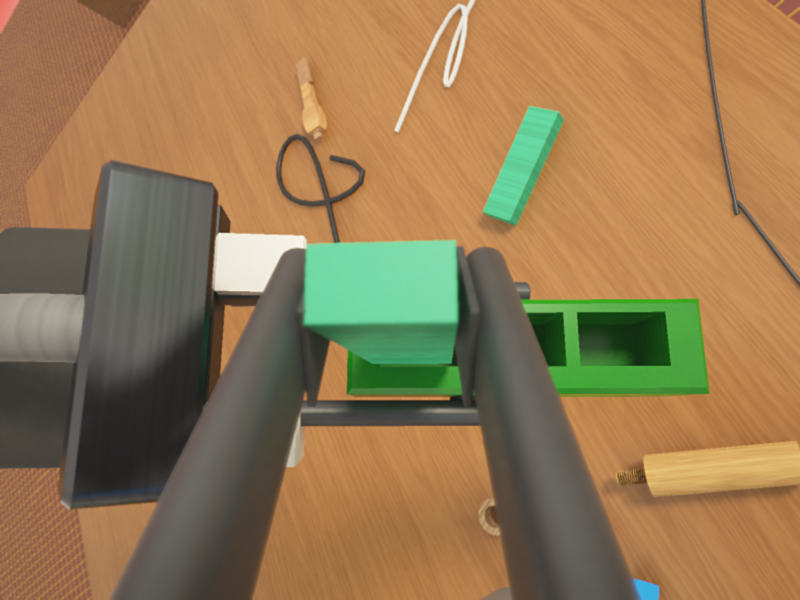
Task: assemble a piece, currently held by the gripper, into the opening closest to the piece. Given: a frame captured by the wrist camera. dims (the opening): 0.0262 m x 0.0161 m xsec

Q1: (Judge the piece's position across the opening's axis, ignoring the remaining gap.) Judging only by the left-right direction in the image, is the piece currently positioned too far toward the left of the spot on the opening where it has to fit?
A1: Yes
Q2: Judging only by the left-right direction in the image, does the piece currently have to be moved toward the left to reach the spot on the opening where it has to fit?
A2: No
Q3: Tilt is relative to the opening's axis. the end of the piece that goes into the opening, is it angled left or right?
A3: right
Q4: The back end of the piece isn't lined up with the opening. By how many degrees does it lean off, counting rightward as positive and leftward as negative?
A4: -3°
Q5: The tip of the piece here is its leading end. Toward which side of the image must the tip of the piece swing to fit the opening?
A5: Left
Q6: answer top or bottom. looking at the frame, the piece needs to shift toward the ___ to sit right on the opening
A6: top
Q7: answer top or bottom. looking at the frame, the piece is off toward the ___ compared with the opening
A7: bottom
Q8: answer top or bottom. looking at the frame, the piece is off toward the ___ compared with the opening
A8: bottom
